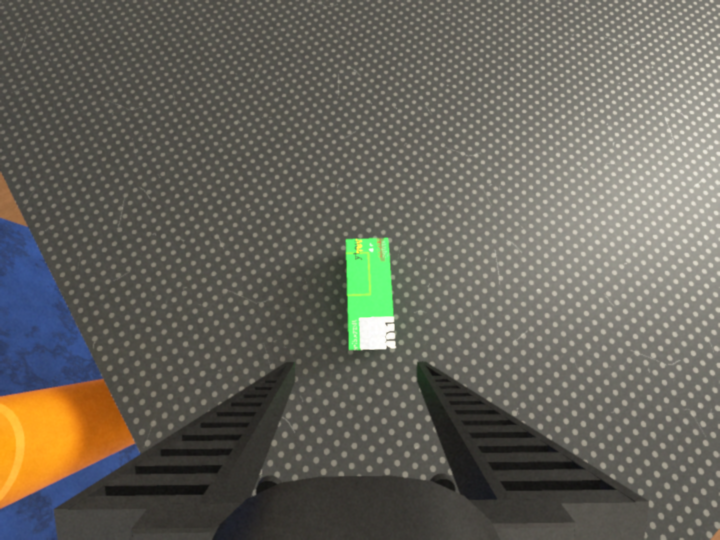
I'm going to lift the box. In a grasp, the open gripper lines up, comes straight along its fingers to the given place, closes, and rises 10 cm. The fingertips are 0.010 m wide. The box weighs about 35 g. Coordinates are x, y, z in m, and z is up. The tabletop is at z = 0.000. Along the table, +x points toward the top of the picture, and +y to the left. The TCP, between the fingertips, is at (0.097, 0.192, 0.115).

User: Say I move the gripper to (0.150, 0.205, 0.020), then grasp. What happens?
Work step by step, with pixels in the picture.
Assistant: Open fingertips: (307, 295) and (377, 295)
Their height above the table: 0.020 m
Way in: a finger hits the box at (379, 307).
Answer: A finger hits the box on the way in.
